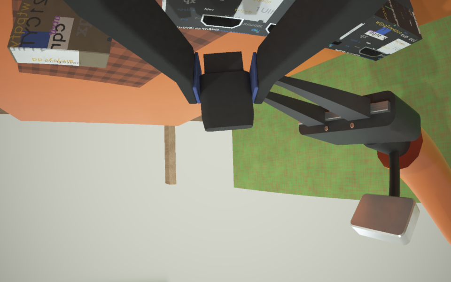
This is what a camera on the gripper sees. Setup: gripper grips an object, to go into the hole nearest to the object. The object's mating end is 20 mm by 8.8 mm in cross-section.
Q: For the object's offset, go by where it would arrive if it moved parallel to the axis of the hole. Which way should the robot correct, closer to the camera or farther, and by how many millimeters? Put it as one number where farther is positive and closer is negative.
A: -5.9 mm
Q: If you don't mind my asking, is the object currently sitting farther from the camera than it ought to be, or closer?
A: farther
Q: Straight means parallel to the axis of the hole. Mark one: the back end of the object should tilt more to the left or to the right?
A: left
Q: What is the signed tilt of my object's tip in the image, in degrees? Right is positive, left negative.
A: -3°
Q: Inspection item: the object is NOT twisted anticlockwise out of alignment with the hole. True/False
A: False
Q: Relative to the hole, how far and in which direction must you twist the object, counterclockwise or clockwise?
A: Twist it 14° clockwise.
